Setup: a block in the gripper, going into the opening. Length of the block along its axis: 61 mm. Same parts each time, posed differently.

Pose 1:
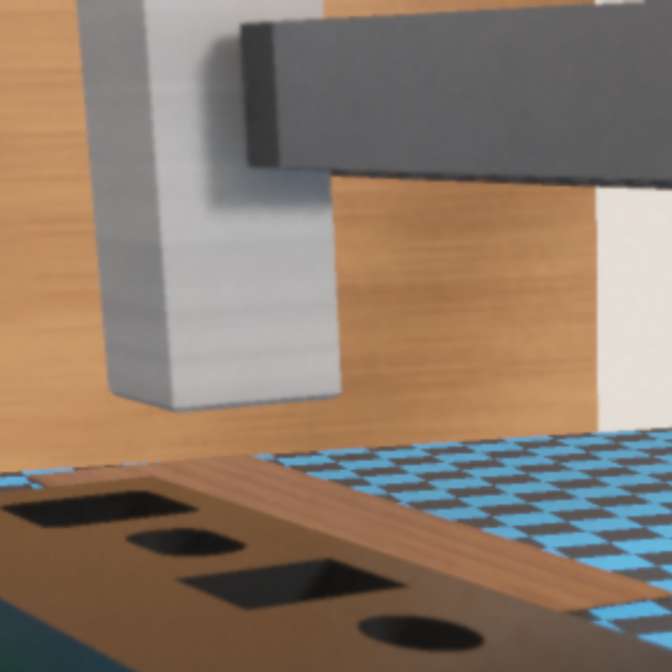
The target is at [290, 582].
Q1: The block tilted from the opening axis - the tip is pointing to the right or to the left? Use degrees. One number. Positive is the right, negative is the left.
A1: 0
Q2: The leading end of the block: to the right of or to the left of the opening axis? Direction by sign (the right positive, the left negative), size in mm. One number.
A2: -6
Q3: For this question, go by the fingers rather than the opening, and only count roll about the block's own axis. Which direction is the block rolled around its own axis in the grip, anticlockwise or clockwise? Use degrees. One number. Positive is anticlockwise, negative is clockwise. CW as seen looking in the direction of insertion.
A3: -14
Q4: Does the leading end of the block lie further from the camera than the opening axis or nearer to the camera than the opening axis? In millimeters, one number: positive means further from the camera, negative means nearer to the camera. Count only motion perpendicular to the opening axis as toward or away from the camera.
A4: -5
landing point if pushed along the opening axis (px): [236, 595]
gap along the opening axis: 21 mm

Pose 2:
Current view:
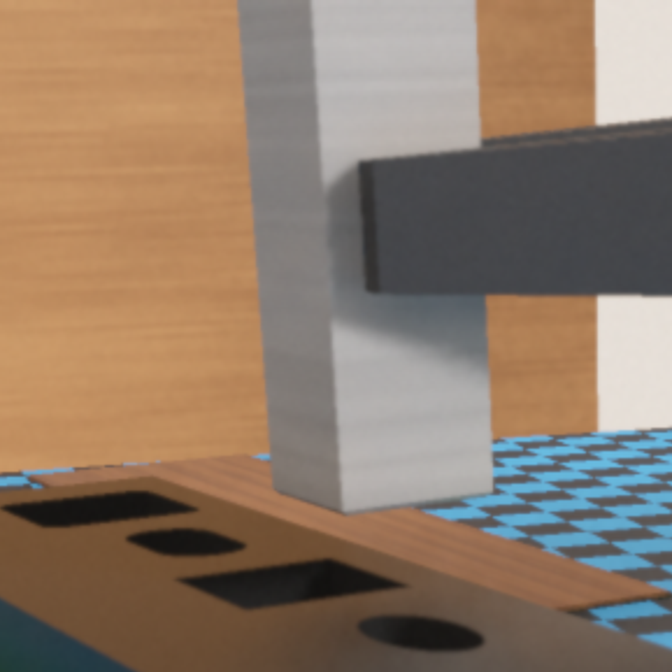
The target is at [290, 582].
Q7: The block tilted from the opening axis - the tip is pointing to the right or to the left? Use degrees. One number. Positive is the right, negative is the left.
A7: 1
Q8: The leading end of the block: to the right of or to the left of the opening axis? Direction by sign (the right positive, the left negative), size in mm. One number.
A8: 11
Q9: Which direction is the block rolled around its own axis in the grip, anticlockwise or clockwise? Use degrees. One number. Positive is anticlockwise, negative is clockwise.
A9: 10
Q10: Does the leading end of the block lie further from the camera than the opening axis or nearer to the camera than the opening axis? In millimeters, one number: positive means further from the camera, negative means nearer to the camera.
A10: 4
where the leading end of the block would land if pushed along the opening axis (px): [384, 571]
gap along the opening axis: 9 mm

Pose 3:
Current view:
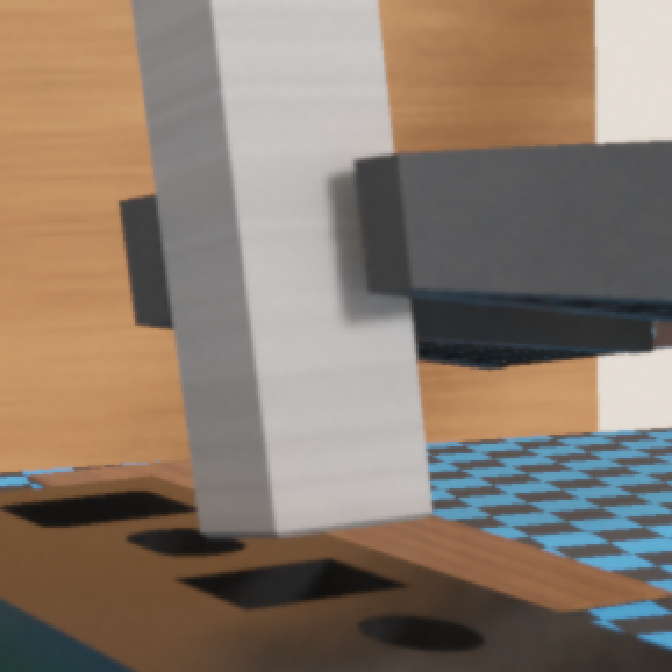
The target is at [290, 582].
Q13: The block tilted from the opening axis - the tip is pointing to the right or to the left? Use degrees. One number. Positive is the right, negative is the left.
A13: 4
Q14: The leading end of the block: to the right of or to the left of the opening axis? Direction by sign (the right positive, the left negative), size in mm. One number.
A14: 3
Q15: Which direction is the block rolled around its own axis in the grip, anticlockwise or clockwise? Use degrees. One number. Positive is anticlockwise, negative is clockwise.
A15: -29
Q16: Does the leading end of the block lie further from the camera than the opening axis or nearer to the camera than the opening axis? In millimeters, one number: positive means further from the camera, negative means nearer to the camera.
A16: -7
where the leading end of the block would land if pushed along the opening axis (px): [319, 594]
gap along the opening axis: 7 mm

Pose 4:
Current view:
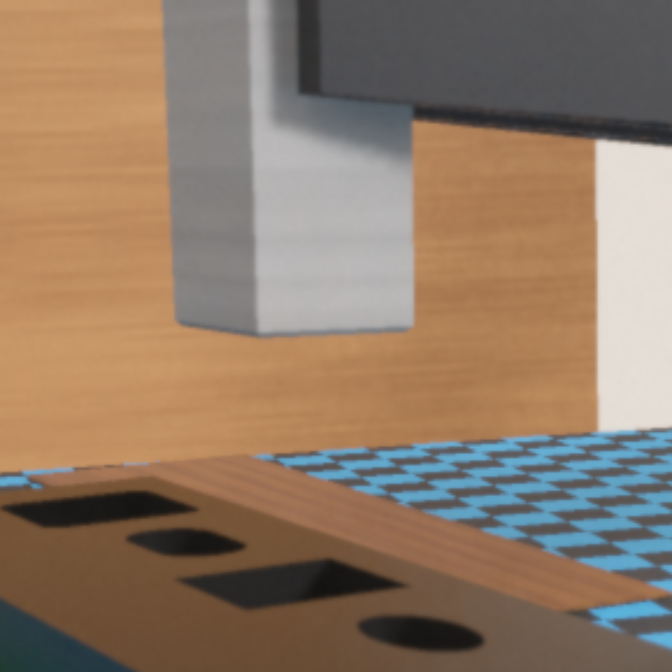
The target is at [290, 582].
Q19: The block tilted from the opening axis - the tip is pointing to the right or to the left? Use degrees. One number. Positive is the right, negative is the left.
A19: -2
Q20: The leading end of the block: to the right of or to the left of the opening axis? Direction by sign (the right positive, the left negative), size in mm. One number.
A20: 2
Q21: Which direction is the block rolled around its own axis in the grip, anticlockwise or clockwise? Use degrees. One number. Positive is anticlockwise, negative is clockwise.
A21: 4
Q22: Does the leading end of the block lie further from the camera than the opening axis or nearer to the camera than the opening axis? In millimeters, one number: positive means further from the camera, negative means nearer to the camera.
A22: -2
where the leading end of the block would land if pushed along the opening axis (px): [306, 586]
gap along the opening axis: 28 mm

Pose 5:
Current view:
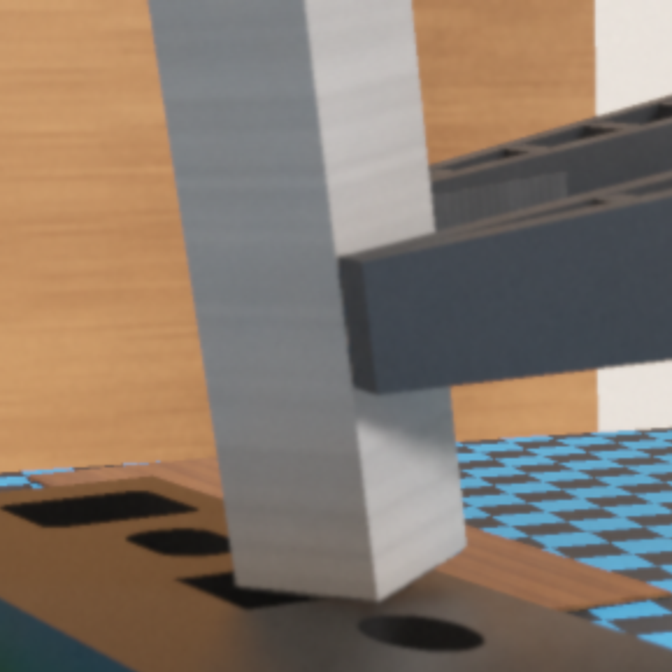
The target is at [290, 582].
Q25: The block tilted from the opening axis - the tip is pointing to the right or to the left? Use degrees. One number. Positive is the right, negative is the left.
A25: 4
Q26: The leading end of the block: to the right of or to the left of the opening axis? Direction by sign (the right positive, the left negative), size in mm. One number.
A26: 7
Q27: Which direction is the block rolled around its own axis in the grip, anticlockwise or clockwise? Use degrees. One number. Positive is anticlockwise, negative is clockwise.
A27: 29
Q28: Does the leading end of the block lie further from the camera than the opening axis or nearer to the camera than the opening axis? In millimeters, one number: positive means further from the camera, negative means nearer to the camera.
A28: -1
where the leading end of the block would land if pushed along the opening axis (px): [354, 582]
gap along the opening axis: 1 mm

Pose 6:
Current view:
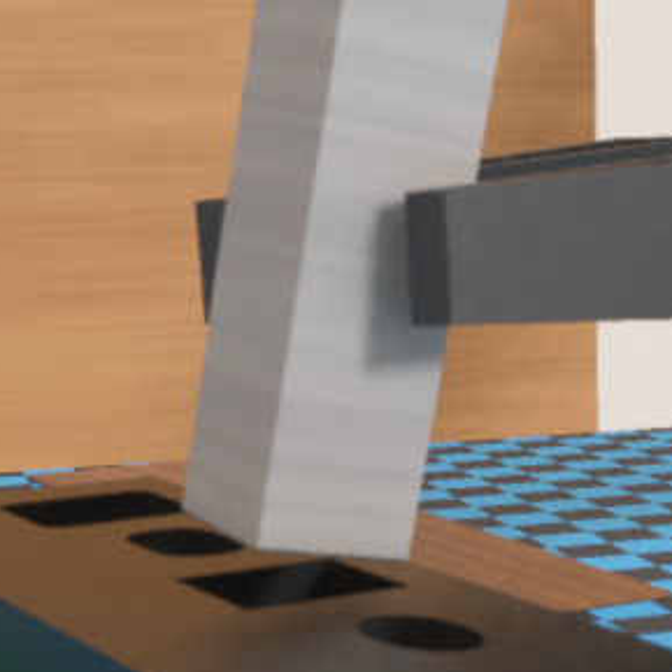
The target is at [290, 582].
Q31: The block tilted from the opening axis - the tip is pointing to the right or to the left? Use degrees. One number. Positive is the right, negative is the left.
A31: -12
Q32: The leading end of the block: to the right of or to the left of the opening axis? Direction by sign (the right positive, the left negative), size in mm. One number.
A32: 1
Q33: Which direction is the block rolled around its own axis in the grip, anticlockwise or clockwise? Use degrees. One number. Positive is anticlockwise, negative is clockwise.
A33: -20
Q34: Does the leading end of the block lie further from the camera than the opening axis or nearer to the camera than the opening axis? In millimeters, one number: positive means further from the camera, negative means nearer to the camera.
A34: -2
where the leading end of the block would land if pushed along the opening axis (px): [295, 585]
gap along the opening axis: 5 mm

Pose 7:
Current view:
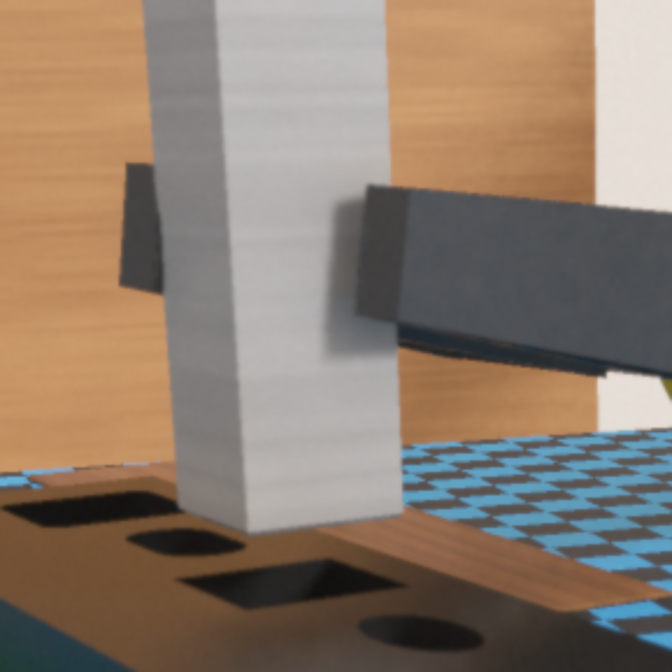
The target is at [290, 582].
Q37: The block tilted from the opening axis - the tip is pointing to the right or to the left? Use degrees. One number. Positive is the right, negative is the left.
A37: 0
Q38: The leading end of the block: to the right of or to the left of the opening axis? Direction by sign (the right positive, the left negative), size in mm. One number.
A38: 0
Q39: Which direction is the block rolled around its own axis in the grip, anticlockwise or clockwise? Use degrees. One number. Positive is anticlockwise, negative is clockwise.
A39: -32
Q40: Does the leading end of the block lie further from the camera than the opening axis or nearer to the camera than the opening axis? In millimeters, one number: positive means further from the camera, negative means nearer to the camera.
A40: 1
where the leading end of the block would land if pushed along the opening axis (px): [293, 581]
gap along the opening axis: 7 mm

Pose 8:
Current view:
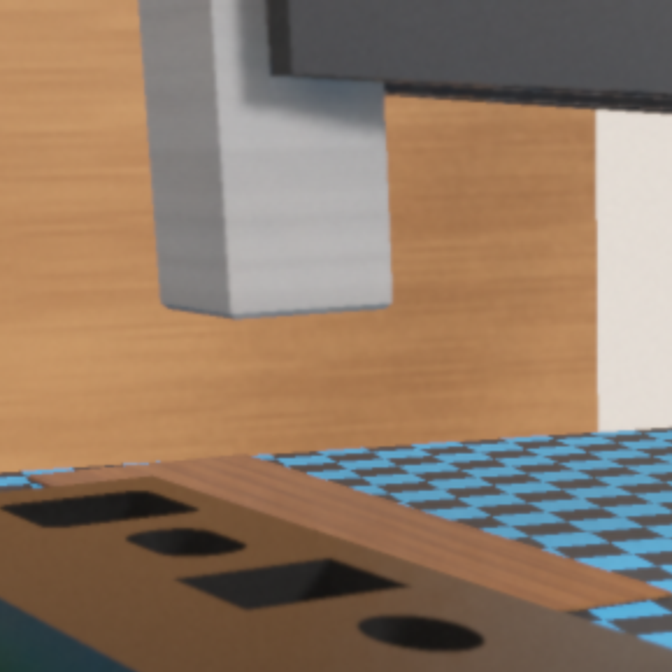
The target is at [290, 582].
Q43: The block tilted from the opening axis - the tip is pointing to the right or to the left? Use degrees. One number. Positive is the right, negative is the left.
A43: 0
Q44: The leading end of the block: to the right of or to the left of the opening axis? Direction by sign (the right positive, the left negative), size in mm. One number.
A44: 0
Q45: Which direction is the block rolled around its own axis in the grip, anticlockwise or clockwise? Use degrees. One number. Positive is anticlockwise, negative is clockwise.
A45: 0
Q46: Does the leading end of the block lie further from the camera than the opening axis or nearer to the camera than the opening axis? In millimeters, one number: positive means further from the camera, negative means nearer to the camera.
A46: 0
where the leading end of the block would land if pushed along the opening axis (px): [290, 582]
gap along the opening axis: 29 mm
